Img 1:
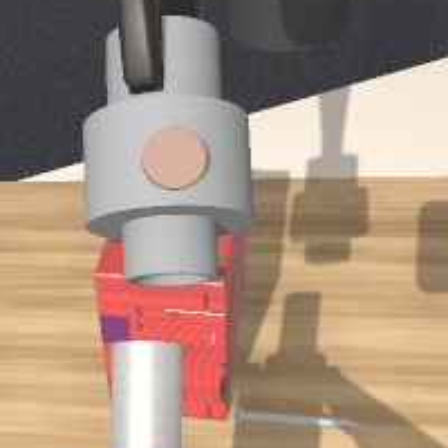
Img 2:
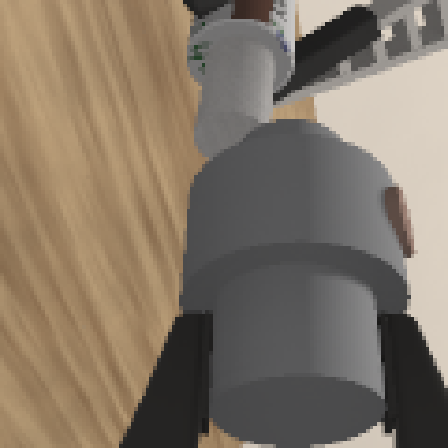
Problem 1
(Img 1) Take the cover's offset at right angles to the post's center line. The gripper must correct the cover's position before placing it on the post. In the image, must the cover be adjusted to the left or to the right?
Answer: To the left
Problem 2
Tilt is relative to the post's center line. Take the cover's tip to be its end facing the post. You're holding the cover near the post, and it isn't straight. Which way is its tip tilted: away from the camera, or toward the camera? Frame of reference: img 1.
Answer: away
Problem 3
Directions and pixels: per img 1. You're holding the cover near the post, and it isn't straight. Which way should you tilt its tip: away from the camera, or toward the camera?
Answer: toward
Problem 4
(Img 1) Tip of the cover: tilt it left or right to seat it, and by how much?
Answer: Left by 2°
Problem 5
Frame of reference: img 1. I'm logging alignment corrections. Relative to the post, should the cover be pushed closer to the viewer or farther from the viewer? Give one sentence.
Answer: It should be pushed farther from the viewer.
